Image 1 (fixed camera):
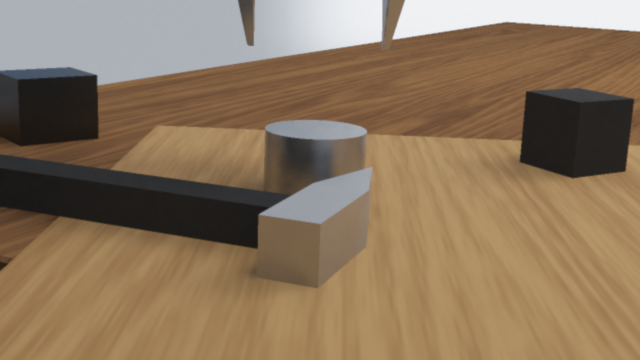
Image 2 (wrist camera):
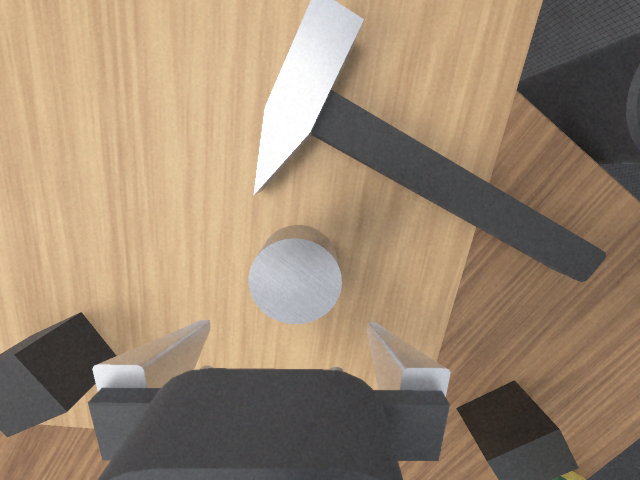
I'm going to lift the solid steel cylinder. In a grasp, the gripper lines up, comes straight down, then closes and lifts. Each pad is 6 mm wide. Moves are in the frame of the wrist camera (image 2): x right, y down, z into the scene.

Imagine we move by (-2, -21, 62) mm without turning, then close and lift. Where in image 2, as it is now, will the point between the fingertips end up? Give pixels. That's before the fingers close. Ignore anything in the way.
(296, 267)

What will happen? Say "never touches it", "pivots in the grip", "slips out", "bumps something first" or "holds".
holds

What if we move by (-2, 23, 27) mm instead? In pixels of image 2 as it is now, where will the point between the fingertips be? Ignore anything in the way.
(290, 350)

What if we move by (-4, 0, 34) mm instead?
(288, 307)

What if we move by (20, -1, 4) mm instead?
(330, 321)

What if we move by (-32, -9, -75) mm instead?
(82, 401)
